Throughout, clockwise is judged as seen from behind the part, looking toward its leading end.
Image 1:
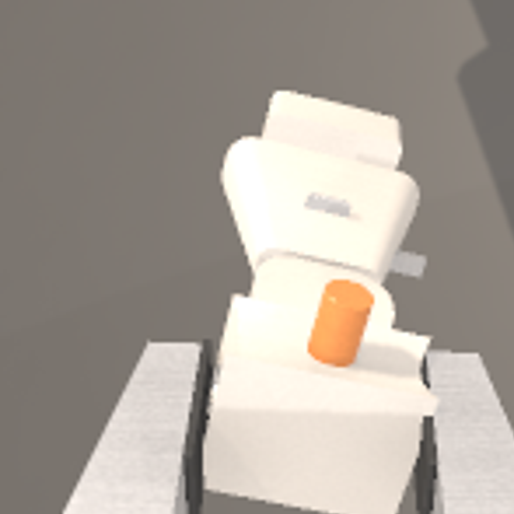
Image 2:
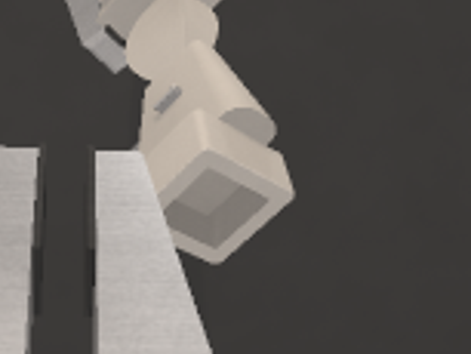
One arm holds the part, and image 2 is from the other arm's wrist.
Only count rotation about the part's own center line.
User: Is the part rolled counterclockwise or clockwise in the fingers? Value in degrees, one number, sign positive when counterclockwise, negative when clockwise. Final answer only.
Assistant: -12.3

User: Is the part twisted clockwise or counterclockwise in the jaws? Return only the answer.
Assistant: Clockwise
